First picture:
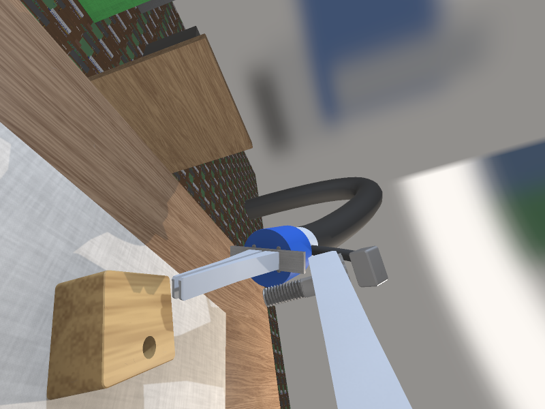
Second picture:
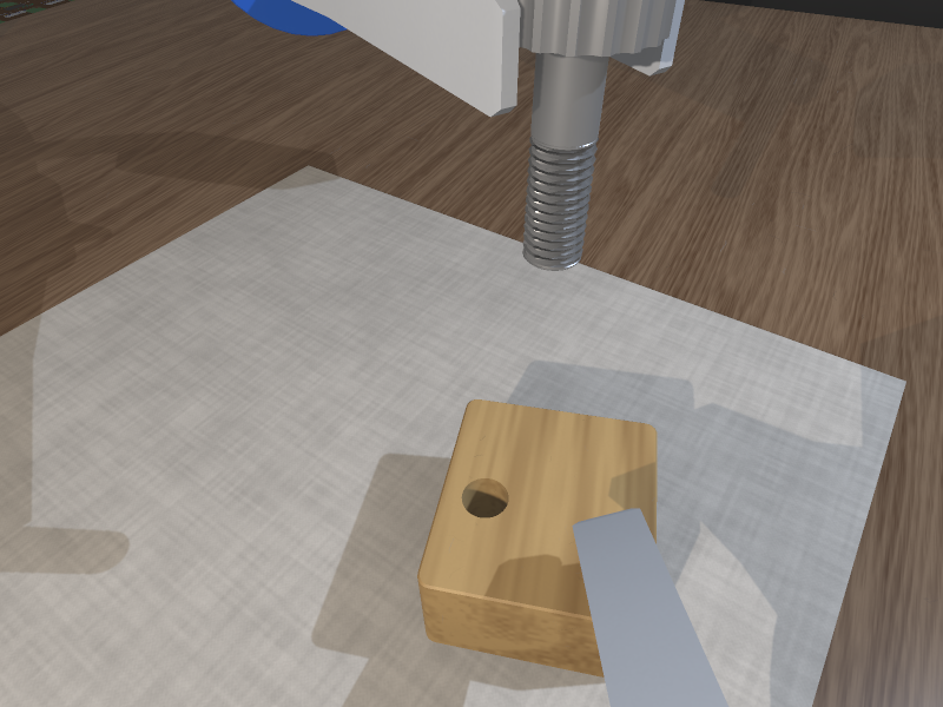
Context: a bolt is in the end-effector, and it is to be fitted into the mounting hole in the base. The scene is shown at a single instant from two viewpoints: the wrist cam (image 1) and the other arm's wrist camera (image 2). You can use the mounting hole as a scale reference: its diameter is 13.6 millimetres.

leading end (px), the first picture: (265, 297)
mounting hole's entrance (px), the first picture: (149, 347)
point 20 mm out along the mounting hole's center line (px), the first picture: (177, 340)
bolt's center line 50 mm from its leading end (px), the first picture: (343, 277)
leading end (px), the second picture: (551, 255)
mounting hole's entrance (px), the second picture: (485, 497)
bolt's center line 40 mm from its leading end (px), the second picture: (573, 40)
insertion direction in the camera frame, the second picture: [0.02, 0.73, 0.69]
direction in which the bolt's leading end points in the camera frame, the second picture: [0.00, 0.75, 0.66]
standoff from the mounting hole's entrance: 84.0 mm
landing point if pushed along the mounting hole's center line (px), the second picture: (532, 497)
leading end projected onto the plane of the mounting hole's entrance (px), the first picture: (146, 326)
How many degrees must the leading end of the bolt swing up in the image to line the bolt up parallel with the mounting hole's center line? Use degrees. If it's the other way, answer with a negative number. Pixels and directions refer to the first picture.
0.8
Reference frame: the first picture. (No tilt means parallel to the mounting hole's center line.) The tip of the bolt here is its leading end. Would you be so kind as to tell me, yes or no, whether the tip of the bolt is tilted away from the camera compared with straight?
Yes
